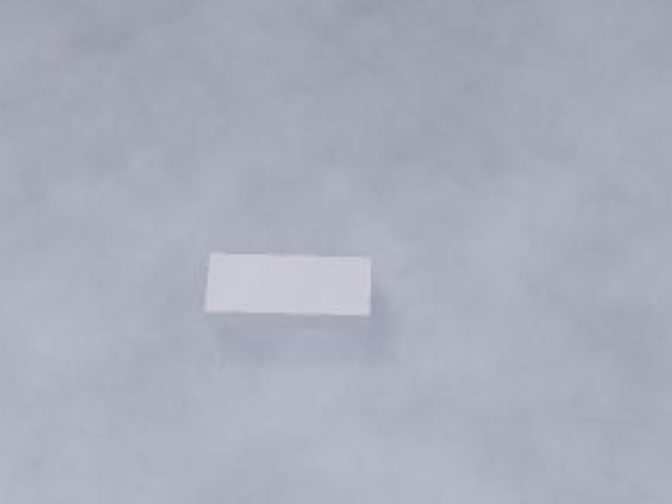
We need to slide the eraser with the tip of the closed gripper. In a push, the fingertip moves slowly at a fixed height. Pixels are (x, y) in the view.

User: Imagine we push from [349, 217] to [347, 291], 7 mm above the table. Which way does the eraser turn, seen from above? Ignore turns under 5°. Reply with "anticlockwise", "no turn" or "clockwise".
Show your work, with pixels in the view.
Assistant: In the view, it goes mostly down.
The center of mass is at [289, 292].
The push's line passes right of the center of mass.
Pushing down, right of the center of mass, turns it clockwise.
Answer: clockwise
